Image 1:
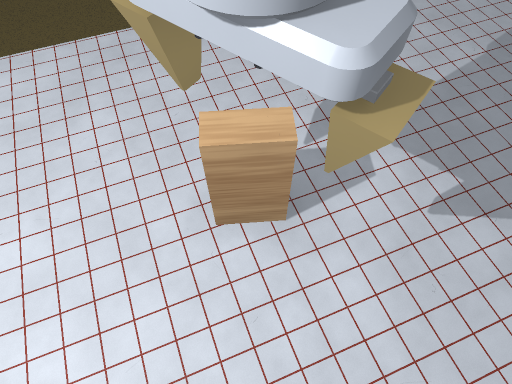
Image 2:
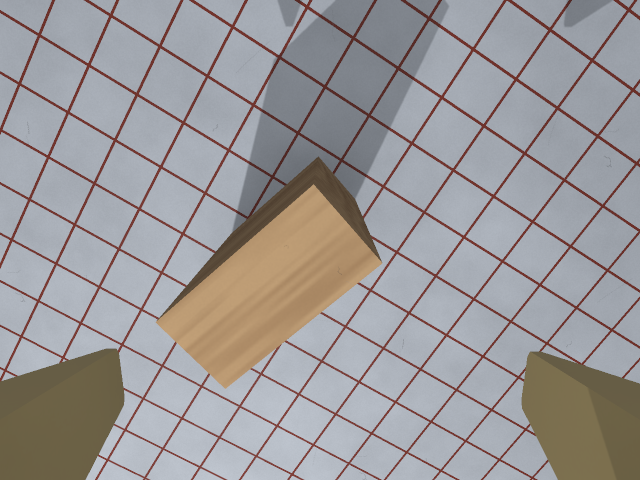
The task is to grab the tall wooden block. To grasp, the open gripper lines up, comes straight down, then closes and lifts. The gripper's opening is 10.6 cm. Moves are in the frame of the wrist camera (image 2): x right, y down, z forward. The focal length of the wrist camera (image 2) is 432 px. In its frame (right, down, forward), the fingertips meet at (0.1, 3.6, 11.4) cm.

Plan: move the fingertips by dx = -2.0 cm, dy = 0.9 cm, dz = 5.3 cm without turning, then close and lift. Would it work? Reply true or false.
false

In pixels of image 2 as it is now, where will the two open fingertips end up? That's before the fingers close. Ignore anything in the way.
(134, 356) and (408, 358)

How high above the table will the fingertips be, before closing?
9.9 cm
